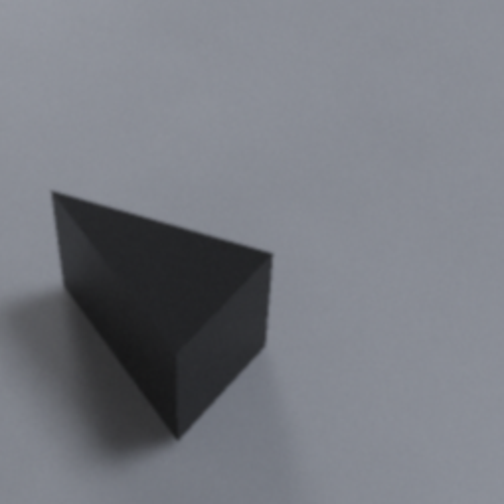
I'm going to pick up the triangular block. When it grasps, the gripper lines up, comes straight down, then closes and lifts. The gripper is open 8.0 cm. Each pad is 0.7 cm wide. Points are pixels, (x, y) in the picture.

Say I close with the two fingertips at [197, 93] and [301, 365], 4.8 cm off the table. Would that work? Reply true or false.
false
